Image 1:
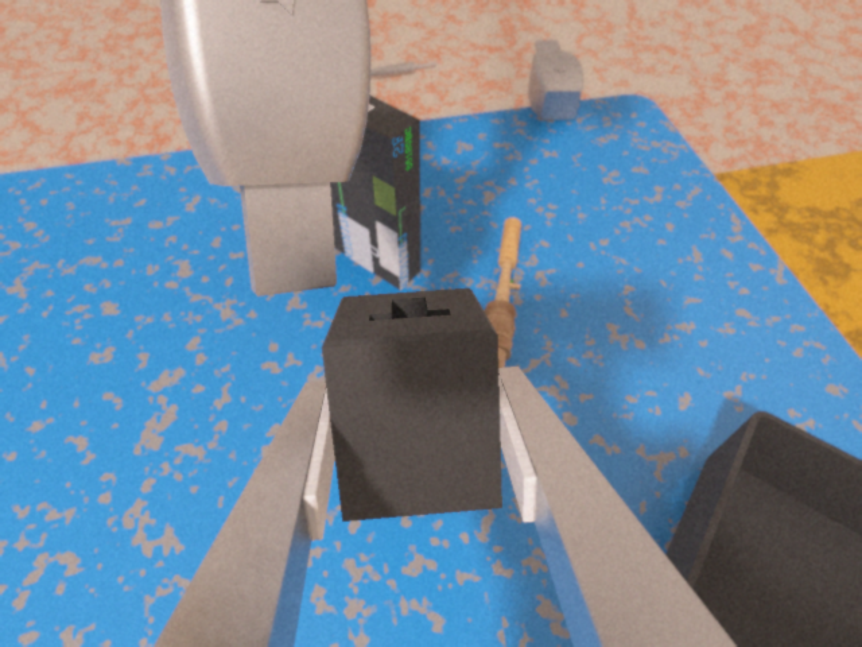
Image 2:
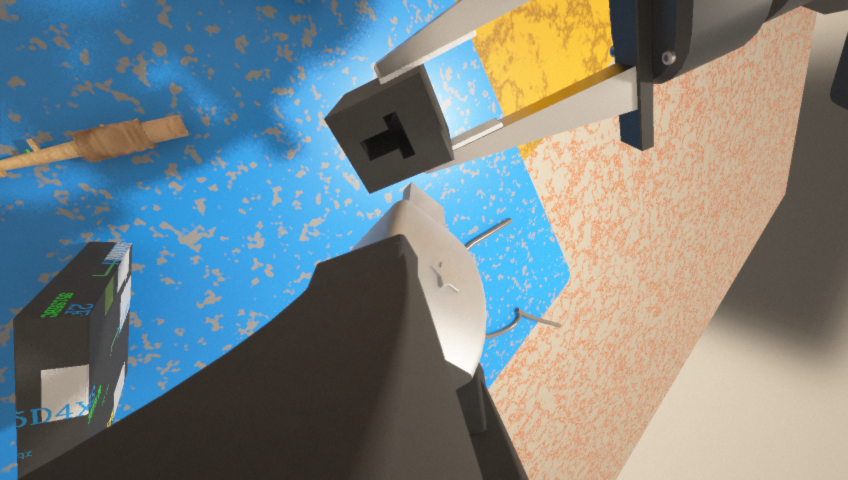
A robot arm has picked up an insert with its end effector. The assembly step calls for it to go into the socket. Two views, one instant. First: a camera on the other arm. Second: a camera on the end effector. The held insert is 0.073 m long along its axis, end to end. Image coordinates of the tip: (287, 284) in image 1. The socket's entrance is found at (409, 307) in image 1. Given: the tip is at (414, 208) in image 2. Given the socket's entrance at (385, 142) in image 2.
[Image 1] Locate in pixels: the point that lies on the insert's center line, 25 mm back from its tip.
(276, 165)
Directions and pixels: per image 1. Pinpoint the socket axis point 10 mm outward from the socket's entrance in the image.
(406, 263)
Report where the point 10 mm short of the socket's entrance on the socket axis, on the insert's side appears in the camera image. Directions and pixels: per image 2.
(382, 153)
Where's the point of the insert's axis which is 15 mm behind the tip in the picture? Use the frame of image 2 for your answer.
(412, 228)
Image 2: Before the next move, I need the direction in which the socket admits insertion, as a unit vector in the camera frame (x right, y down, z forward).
[0.00, -0.60, 0.80]
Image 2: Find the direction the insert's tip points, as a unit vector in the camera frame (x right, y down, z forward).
[0.01, -0.57, 0.82]
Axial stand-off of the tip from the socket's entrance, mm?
7 mm
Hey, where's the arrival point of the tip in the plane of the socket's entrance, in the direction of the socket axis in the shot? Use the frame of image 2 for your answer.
(414, 199)
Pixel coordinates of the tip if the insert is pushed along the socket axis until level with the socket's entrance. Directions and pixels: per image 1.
(292, 315)
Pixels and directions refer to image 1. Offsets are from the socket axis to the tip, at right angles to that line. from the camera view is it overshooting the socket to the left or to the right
to the left
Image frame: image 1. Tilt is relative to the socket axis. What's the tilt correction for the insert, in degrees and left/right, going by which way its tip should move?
2° right
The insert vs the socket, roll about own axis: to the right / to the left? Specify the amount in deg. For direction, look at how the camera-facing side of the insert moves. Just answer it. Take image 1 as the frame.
Right, 25 deg
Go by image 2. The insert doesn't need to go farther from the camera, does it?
No, it doesn't.
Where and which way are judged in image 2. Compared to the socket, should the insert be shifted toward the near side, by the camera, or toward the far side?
Toward the near side, 22 mm.
